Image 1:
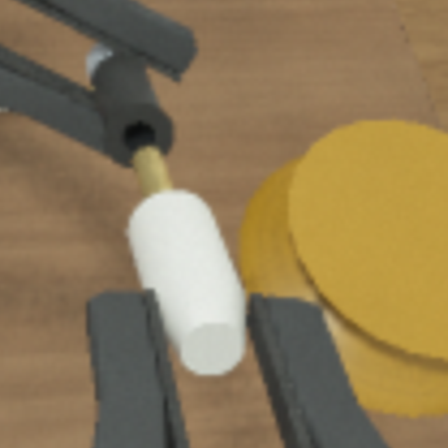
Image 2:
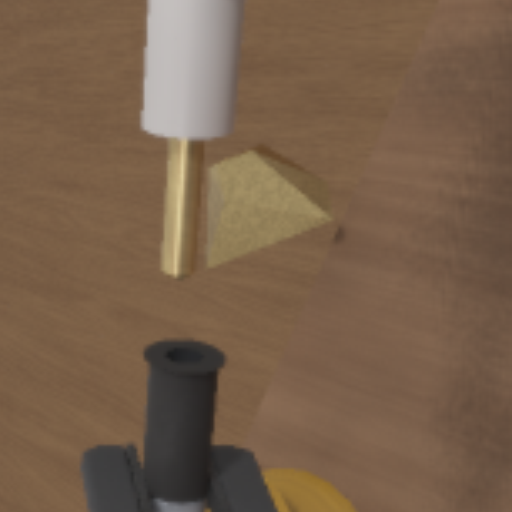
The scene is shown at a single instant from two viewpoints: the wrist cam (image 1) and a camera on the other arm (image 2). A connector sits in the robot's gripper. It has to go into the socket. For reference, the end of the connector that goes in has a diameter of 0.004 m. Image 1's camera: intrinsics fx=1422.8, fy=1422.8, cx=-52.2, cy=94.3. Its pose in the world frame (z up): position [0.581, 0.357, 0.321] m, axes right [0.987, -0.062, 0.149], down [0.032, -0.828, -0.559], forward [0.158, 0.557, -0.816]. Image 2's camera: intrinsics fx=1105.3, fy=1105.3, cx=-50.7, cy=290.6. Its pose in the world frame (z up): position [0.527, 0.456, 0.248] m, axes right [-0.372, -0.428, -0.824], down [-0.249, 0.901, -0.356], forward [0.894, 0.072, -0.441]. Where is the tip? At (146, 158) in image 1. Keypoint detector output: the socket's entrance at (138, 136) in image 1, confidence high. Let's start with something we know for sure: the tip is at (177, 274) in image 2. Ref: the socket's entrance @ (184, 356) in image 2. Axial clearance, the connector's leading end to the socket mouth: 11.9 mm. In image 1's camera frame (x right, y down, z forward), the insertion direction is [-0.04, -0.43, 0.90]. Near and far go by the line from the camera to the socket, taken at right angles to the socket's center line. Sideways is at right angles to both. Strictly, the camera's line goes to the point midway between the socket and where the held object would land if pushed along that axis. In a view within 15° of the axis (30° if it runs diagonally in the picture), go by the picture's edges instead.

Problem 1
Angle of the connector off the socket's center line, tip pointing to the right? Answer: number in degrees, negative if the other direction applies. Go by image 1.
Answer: 0
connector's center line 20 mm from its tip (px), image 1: (173, 237)
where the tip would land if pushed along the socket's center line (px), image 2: (171, 363)
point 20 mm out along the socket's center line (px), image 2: (195, 204)
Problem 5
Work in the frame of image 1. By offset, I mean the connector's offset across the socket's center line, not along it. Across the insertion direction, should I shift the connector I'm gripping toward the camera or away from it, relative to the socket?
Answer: I should shift it away from the camera.
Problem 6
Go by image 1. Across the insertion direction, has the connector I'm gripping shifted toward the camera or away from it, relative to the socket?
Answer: It has shifted toward the camera.
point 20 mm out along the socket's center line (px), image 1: (163, 207)
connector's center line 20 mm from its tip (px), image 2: (189, 110)
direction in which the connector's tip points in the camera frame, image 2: [0.01, 0.93, 0.37]
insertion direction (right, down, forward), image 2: [0.01, 0.93, 0.37]
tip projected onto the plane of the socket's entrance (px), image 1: (132, 118)
